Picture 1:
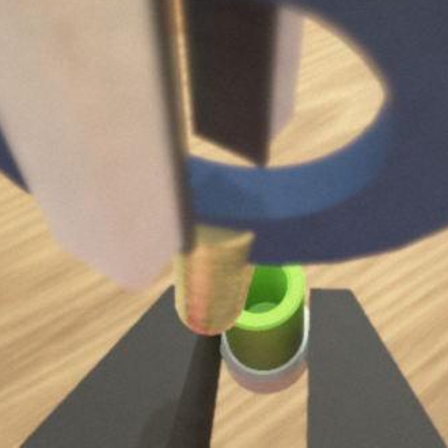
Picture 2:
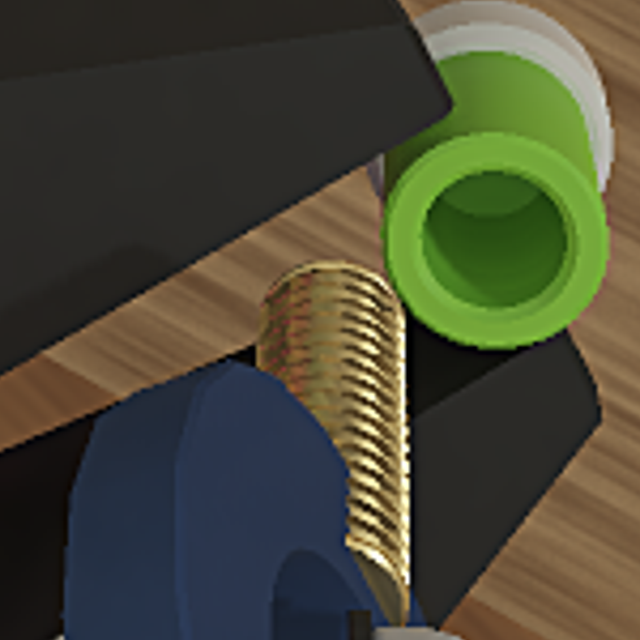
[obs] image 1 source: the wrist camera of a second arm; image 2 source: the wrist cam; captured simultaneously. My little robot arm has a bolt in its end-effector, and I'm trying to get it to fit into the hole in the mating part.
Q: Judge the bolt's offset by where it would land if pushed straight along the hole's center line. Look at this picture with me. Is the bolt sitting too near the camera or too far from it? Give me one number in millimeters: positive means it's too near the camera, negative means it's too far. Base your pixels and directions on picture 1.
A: +6.3 mm

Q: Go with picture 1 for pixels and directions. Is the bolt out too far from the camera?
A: No

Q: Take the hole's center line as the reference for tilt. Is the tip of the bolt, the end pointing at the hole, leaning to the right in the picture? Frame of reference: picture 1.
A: No

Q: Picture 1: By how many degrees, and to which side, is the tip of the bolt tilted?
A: 9° to the left

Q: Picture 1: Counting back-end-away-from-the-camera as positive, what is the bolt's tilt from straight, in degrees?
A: -8 degrees

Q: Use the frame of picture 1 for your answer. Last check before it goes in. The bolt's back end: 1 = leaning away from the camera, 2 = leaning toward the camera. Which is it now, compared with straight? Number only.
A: 2

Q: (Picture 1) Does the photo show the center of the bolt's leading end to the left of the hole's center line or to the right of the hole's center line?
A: left

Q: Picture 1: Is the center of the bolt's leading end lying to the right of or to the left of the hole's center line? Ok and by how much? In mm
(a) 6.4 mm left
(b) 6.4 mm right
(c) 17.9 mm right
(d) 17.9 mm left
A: a
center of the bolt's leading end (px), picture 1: (210, 300)
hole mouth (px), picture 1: (258, 283)
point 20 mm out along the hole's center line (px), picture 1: (246, 200)
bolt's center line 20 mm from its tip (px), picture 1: (219, 213)
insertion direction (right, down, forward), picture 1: [0.01, 0.71, 0.70]
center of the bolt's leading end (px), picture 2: (332, 318)
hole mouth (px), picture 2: (494, 244)
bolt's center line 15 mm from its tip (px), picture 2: (326, 504)
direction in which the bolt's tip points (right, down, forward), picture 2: [0.08, -0.35, 0.93]
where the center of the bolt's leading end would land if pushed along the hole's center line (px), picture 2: (339, 238)
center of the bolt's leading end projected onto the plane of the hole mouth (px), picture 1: (223, 339)
